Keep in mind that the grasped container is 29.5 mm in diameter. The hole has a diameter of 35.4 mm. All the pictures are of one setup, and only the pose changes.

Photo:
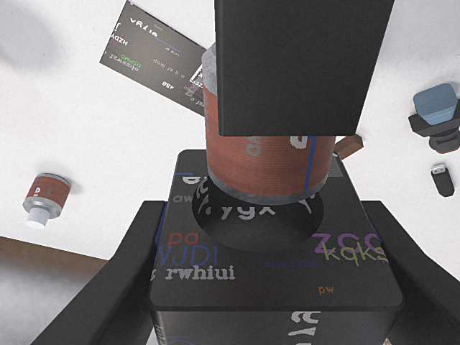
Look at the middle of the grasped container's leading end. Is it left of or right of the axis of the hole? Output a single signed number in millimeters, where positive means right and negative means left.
1.8

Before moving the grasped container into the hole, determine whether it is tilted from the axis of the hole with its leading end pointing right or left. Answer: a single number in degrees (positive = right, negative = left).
0

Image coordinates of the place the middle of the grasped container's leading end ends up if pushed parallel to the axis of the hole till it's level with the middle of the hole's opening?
(263,201)

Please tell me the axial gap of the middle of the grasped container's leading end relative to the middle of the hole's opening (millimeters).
10.4

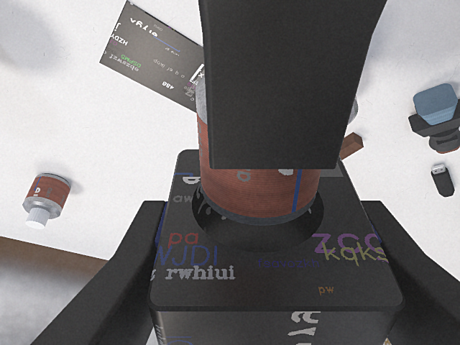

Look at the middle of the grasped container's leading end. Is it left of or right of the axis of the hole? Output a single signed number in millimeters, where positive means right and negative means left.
0.0

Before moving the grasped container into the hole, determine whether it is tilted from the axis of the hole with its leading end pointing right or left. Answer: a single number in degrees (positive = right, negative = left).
0

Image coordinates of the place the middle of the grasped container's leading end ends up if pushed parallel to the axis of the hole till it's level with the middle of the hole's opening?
(257,200)

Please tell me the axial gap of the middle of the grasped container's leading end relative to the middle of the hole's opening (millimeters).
3.7
